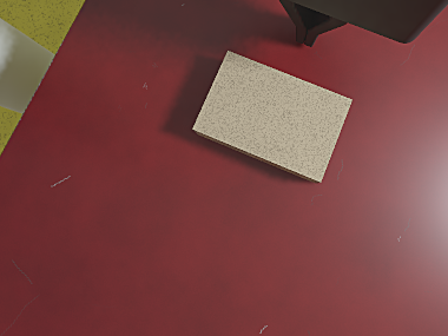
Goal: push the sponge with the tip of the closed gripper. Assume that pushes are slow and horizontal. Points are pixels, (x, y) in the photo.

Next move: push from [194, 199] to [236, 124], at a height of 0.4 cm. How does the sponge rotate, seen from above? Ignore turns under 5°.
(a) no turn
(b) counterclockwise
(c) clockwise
c
